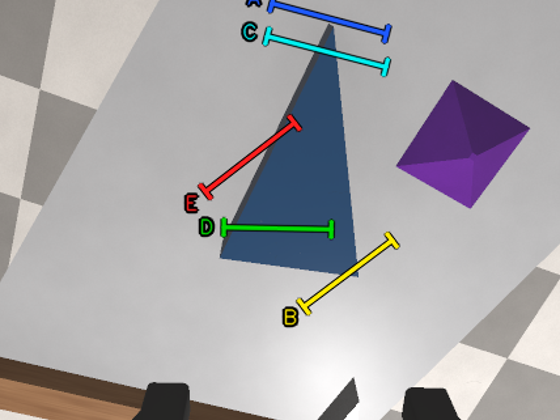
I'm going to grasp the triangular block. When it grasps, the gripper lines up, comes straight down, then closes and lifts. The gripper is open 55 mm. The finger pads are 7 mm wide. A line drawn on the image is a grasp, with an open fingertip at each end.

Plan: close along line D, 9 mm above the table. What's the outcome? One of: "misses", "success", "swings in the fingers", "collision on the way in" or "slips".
collision on the way in
